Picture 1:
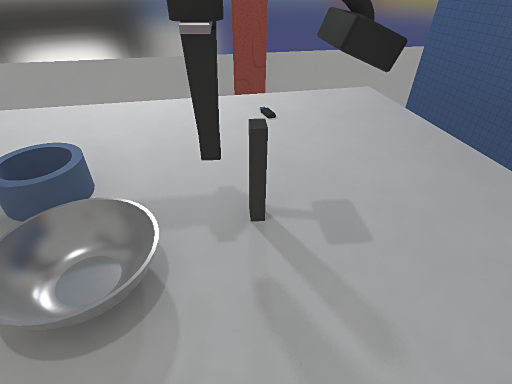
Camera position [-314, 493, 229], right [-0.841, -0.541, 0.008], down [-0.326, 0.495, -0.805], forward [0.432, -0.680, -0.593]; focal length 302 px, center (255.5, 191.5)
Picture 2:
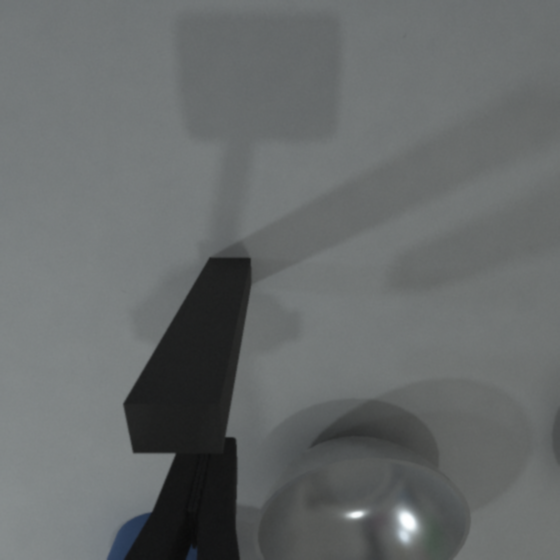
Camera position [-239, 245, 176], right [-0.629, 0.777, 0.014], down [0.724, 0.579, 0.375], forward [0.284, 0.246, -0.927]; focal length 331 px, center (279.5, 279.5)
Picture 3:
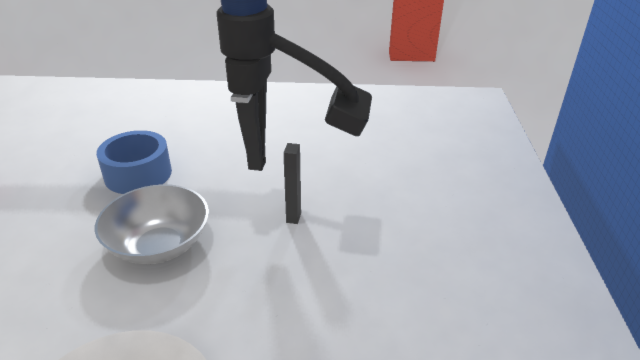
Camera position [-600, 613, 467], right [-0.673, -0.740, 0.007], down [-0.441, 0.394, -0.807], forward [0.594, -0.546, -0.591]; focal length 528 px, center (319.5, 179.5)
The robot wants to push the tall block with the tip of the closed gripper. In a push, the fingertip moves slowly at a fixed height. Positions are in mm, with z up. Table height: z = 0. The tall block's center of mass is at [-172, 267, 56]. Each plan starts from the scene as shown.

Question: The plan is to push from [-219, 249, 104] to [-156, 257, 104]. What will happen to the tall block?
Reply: It starts to tip over.

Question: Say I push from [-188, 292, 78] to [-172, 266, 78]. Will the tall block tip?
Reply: Yes
